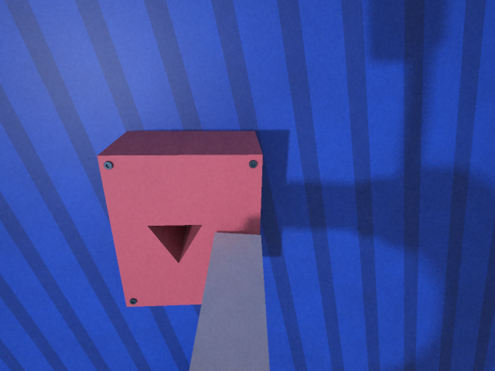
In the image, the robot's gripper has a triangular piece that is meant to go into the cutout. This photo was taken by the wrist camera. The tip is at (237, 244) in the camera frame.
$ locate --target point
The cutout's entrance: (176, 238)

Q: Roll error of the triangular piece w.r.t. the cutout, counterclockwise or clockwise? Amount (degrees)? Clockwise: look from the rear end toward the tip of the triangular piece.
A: 3° clockwise
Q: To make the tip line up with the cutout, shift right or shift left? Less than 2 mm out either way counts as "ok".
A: Left
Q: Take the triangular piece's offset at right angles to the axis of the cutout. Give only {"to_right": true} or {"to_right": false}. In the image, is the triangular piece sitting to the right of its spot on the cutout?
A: {"to_right": true}
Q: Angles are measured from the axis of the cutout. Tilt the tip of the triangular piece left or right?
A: Left
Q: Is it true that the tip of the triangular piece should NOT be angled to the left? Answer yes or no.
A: no
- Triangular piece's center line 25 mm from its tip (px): (235, 269)
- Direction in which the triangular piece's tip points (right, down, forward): [0.00, -0.41, 0.91]
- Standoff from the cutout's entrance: 2.1 mm
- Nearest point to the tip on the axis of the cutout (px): (175, 240)
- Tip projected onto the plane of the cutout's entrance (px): (237, 242)
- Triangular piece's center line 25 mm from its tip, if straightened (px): (238, 269)
